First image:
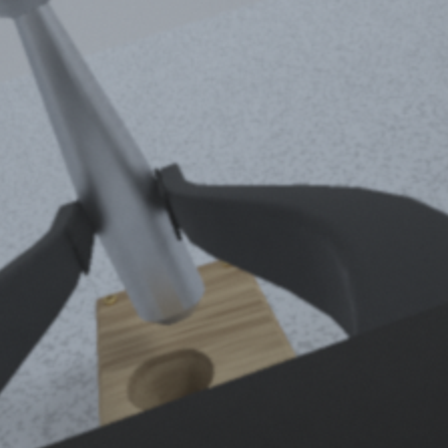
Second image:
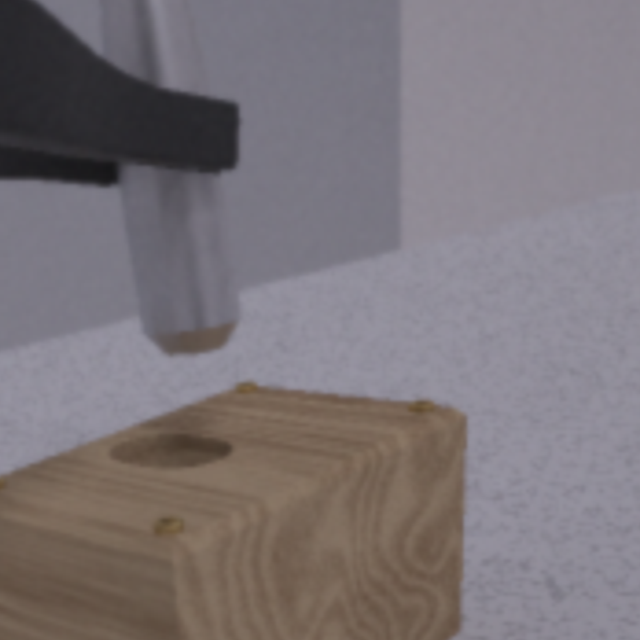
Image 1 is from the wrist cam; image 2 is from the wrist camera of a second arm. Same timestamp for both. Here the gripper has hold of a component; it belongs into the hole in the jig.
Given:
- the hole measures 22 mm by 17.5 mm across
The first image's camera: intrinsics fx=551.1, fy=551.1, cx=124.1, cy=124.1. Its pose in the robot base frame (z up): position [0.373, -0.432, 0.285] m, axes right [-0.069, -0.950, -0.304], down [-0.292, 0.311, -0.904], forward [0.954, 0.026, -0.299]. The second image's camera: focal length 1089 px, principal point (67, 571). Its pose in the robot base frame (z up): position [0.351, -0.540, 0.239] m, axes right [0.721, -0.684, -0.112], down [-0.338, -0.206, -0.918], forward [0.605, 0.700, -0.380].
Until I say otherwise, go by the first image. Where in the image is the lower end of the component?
(176, 311)
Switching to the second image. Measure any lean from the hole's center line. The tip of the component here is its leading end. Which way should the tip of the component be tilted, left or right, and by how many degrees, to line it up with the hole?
Left, 4 degrees
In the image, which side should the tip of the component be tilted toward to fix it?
Left
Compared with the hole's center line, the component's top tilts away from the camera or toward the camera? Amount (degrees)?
Away, 4°
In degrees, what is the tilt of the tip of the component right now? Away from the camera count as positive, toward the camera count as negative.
-4°
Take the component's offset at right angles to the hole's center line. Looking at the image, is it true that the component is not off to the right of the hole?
No
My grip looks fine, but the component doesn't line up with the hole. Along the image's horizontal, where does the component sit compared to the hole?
To the right of it.
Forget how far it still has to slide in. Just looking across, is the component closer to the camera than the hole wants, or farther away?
closer
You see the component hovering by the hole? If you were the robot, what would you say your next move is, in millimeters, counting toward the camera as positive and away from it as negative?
-4.4 mm
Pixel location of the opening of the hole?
(169, 450)
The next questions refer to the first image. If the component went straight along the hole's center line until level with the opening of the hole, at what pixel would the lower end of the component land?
(196, 369)
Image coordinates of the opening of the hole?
(169, 378)
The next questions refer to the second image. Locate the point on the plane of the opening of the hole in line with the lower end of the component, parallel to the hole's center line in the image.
(202, 455)
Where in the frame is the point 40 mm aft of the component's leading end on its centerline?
(154, 78)
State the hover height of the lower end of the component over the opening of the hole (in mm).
17.3 mm
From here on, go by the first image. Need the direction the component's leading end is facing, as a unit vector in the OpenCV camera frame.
[0.40, 0.87, 0.30]
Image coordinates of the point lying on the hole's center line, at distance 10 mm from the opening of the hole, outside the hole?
(158, 345)
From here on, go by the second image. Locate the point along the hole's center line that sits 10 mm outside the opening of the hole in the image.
(165, 392)
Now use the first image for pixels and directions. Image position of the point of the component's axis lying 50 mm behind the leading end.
(86, 124)
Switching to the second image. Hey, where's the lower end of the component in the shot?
(195, 350)
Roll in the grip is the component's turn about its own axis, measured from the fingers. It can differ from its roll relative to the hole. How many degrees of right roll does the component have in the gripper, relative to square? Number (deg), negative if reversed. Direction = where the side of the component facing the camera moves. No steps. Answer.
0
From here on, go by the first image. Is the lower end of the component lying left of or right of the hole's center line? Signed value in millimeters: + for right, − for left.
6.8
